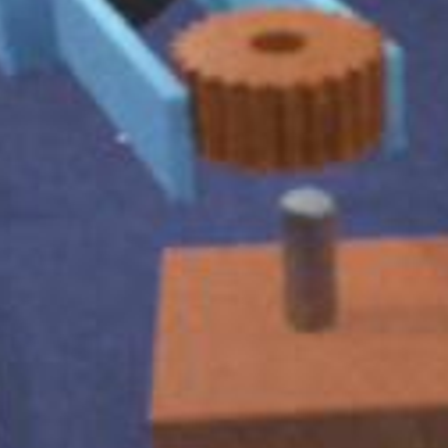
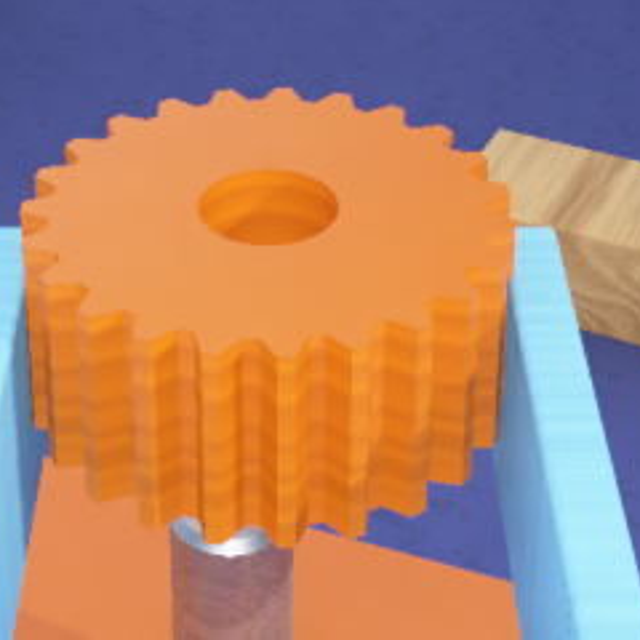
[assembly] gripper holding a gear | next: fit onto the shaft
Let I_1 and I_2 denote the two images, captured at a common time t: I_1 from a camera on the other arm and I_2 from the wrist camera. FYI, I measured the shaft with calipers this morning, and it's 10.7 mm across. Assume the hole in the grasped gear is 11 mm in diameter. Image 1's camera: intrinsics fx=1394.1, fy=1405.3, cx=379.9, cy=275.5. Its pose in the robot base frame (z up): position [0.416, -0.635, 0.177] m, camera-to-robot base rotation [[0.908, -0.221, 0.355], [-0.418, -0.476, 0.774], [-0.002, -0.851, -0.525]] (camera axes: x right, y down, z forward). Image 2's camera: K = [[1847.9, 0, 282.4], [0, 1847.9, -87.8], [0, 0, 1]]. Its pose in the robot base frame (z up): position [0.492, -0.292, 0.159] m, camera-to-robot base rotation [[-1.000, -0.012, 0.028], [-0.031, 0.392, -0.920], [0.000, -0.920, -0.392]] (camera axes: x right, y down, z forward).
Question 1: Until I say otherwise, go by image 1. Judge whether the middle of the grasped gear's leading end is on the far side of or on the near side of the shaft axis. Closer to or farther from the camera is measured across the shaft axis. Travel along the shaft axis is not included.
Far side
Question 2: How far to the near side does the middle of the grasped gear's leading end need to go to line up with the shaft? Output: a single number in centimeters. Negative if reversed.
0.1
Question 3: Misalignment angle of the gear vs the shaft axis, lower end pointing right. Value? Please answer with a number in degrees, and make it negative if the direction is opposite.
0
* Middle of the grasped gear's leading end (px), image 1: (282, 127)
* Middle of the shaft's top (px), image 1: (306, 200)
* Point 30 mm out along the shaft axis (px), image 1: (301, 51)
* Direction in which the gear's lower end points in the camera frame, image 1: [0.00, 0.85, 0.52]
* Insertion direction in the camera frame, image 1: [0.00, 0.85, 0.52]
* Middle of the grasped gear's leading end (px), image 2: (268, 381)
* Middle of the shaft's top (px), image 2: (231, 503)
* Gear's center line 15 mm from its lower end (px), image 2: (268, 223)
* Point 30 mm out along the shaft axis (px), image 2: (226, 203)
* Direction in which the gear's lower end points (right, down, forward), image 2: [0.00, 0.92, 0.39]
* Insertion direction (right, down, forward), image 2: [0.00, 0.92, 0.39]
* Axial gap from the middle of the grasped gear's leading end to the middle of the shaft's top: 1.5 cm
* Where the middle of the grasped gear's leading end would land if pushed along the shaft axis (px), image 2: (269, 524)
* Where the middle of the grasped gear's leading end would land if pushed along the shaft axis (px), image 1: (285, 198)
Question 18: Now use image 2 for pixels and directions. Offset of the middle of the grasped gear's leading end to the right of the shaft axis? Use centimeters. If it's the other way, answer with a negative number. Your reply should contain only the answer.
0.3
